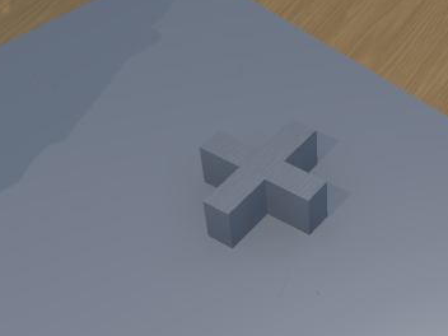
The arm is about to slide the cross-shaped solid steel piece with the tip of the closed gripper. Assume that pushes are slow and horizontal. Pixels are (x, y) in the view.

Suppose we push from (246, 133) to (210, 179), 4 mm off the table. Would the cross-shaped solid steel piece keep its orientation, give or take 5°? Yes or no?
No
